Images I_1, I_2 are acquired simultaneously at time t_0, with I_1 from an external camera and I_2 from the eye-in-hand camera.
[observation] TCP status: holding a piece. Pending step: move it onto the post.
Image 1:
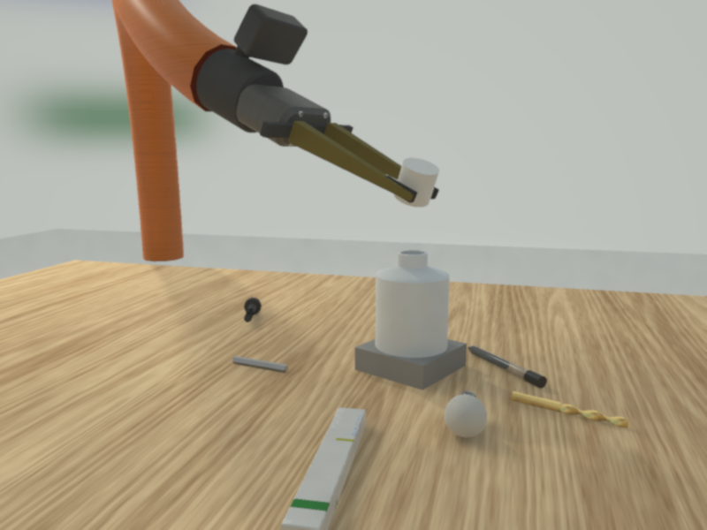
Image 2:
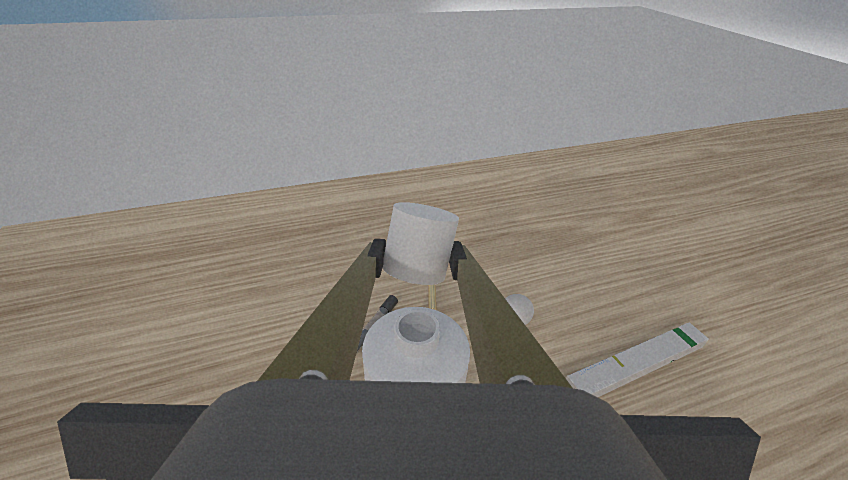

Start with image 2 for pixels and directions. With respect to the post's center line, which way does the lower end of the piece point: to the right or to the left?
Left
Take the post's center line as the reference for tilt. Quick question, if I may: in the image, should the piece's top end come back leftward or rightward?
It should come back 10° leftward.
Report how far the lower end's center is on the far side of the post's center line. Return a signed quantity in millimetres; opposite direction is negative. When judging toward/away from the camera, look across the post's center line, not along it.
-3.7
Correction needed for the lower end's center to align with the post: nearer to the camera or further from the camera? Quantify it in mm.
Further, 3.7 mm
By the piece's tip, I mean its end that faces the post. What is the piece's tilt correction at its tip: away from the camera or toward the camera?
The tip needs 24° away from the camera.
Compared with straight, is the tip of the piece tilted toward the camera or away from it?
The tip is tilted 24° toward the camera.
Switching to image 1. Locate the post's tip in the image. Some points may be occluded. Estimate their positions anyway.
(412, 252)
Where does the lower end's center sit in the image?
(411, 198)
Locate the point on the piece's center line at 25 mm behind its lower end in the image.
(420, 170)
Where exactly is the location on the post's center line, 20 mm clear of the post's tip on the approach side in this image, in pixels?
(413, 228)
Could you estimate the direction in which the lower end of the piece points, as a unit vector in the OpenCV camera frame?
[-0.21, 0.81, 0.54]
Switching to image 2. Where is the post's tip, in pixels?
(417, 326)
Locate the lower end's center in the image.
(413, 271)
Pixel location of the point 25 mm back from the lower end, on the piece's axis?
(424, 219)
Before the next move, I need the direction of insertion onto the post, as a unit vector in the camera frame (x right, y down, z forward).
[-0.04, 0.77, 0.63]
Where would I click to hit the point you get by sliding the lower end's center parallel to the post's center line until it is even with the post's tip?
(411, 332)
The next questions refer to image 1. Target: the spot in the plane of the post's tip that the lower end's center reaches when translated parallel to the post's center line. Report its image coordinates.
(410, 251)
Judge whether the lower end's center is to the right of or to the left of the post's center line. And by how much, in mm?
Left, 1.8 mm
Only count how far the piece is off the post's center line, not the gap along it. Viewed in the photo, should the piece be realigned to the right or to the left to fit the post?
Right
